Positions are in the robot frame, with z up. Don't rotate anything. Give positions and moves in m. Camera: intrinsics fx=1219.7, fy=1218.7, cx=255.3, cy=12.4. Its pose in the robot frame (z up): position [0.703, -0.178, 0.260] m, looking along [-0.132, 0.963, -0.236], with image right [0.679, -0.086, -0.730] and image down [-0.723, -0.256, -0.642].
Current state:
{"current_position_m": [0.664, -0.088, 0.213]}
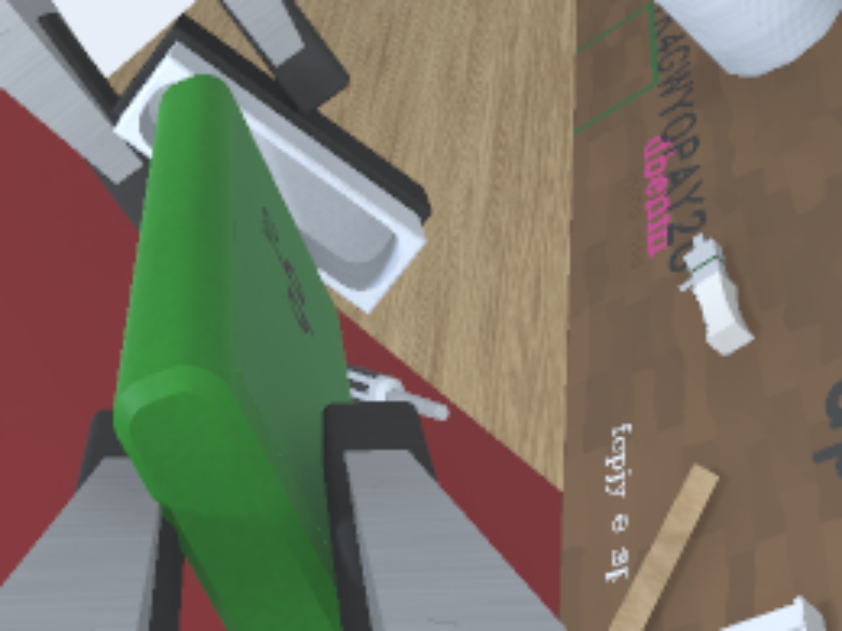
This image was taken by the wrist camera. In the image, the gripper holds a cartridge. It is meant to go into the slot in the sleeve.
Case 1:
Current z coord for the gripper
0.213 m

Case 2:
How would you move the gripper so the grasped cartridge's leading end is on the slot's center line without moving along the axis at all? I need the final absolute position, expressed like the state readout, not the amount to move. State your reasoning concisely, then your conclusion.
Now at [0.664, -0.088, 0.213]
Move by [0.000, 0.000, -0.002]
x: 0.664 + 0.000 = 0.664
y: -0.088 + 0.000 = -0.088
z: 0.213 - 0.002 = 0.211
Answer: [0.664, -0.088, 0.211]

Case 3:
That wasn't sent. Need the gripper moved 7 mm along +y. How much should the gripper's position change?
[0.000, 0.007, 0.000]
